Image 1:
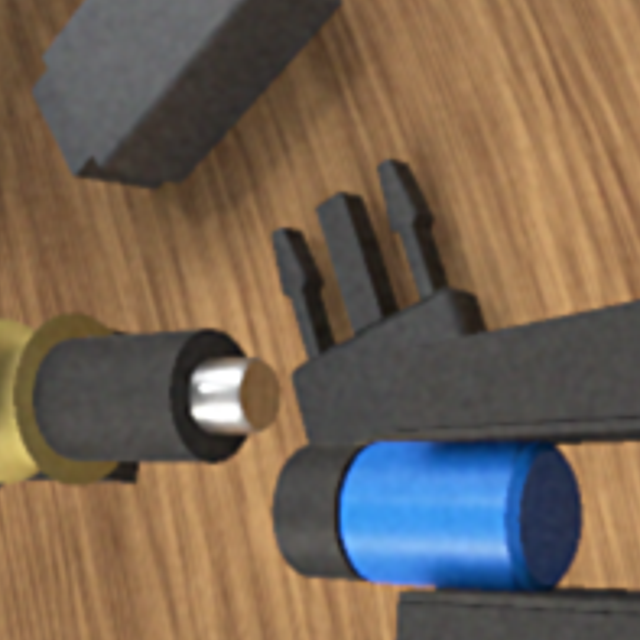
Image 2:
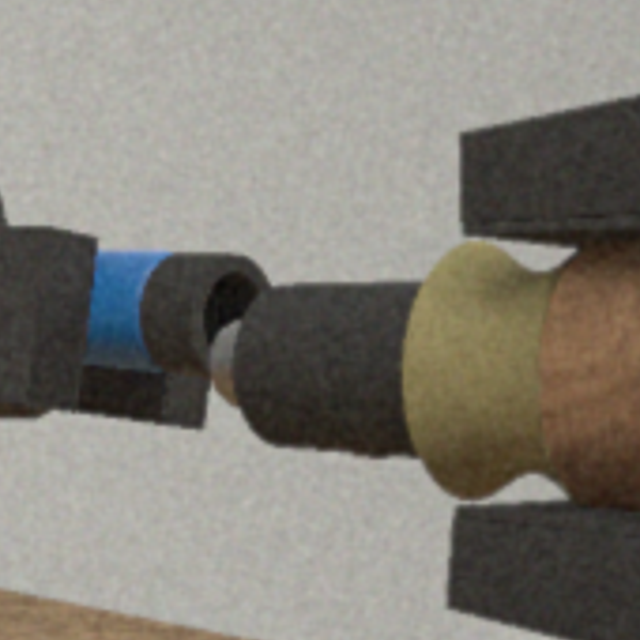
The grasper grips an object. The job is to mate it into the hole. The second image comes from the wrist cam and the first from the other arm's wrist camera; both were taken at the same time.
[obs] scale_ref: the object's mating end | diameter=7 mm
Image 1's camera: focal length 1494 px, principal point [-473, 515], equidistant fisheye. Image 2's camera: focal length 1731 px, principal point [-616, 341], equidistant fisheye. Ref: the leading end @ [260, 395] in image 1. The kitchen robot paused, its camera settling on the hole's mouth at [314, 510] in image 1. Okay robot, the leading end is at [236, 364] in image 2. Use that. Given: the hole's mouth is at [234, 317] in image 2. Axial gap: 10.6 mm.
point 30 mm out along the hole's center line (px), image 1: [87, 504]
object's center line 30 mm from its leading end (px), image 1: [45, 400]
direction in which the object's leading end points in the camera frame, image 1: [0.38, 0.04, -0.92]
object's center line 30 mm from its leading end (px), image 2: [536, 373]
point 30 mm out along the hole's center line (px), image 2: [505, 337]
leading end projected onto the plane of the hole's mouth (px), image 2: [147, 355]
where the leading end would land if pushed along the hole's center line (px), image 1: [348, 390]

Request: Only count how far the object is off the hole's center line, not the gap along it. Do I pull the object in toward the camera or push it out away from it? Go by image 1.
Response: Pull it in toward the camera, 5.0 mm.

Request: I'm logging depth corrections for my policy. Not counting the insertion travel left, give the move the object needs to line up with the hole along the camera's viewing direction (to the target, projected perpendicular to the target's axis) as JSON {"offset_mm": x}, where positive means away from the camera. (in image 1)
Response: {"offset_mm": -5.0}

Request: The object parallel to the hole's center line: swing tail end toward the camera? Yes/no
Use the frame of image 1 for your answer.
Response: no

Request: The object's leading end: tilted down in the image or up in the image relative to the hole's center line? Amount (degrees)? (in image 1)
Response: down, 1 deg
